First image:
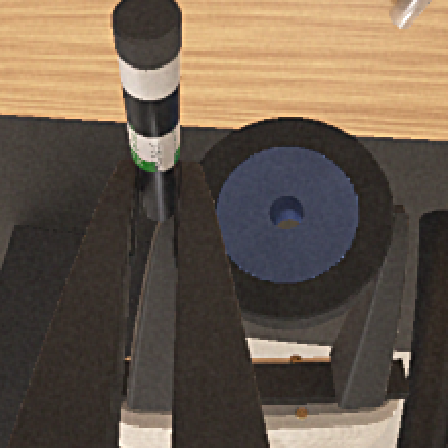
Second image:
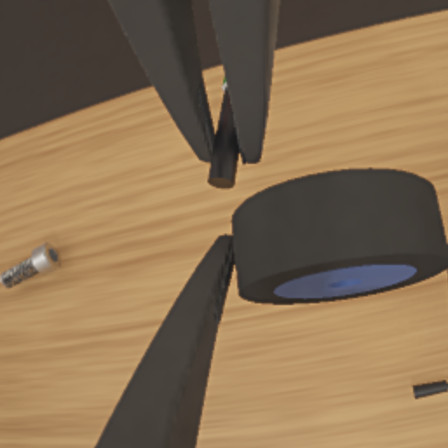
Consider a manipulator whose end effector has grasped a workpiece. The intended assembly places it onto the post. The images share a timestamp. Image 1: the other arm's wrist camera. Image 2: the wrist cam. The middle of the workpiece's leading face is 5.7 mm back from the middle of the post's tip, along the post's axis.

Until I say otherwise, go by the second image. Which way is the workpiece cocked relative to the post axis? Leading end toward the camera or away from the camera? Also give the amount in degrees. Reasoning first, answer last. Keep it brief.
Leading end at (334, 209)
20 mm back along its center line: (345, 281)
If it were straight, that would be at (329, 281)
The difference has a component of 0.2 px away from the camera
At about 1.01 px/mm, that's 0.2 / 1.01 = 0.2 mm
Its tail end leans asin(0.2 / 20) = 1° that way, so its leading end points toward the camera
Answer: Toward, 1 degree
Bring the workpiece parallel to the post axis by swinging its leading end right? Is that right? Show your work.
Leading end at (334, 209)
20 mm back along its center line: (345, 281)
If it were straight, that would be at (329, 281)
The difference has a component of 15.6 px right
At about 3.83 px/mm, that's 15.6 / 3.83 = 4.1 mm
Its tail end leans asin(4.1 / 20) = 12° that way, so its leading end points left
Answer: Yes
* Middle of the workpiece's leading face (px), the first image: (286, 212)
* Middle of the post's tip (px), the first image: (159, 206)
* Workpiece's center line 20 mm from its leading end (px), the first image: (289, 233)
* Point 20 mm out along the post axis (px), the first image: (162, 232)
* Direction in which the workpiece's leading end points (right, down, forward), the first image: [-0.18, -0.45, -0.88]
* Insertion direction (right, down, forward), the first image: [0.02, -0.49, -0.87]
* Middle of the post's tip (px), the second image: (221, 183)
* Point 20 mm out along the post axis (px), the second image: (211, 252)
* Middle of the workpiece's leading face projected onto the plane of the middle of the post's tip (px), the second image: (335, 190)
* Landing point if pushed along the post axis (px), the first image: (290, 204)
